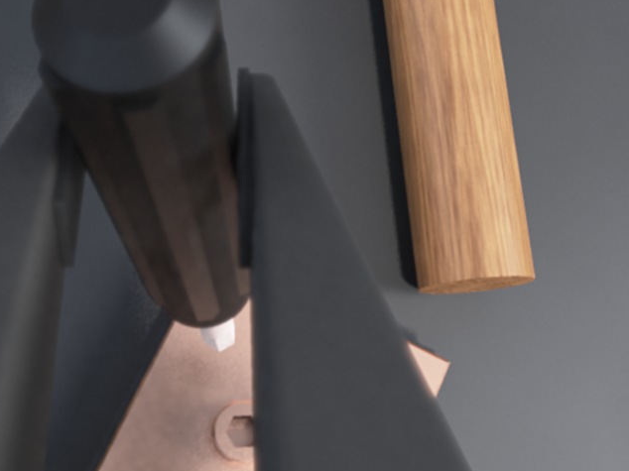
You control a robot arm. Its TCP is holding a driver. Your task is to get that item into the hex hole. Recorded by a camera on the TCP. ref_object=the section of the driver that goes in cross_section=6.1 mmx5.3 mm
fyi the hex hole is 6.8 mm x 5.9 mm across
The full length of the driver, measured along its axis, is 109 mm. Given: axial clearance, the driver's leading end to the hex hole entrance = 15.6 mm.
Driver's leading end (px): (219, 335)
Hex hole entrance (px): (243, 431)
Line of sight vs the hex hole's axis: 7°
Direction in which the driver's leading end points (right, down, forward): [0.09, 0.37, 0.93]
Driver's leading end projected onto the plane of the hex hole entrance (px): (213, 348)

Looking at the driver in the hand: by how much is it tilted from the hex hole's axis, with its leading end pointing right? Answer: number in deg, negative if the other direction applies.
8

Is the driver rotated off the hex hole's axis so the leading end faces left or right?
Right

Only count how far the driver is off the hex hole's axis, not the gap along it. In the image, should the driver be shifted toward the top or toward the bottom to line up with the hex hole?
Toward the bottom

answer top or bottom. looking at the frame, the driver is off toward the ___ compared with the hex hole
top

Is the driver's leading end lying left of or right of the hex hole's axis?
Left

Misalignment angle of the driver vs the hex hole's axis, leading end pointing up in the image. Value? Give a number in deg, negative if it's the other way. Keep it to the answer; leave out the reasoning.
-5

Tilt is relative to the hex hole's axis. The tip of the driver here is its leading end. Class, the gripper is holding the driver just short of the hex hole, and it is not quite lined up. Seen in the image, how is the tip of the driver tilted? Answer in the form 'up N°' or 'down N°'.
down 5°
